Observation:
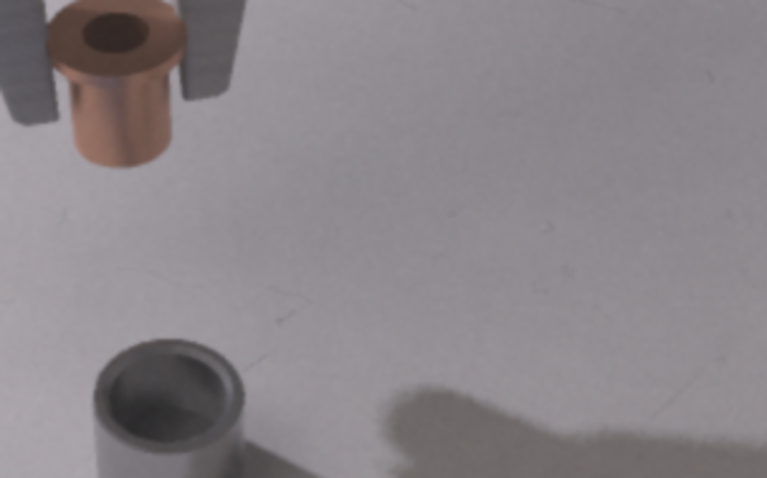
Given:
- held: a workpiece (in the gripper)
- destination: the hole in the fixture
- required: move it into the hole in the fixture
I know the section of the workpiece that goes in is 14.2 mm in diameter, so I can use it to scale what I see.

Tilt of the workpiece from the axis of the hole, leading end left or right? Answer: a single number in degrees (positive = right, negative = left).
1

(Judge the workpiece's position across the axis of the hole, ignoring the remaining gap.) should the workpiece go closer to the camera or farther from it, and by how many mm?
closer to the camera, 35.8 mm

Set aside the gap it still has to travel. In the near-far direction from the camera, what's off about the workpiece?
It's too far from the camera.
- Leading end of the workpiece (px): (122, 135)
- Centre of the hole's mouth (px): (167, 392)
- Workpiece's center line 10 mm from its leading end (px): (118, 80)
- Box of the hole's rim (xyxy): [108, 349, 226, 438]
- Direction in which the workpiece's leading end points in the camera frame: [0.04, 0.68, 0.73]
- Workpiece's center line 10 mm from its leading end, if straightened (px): (119, 80)
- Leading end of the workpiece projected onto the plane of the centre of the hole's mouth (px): (126, 214)
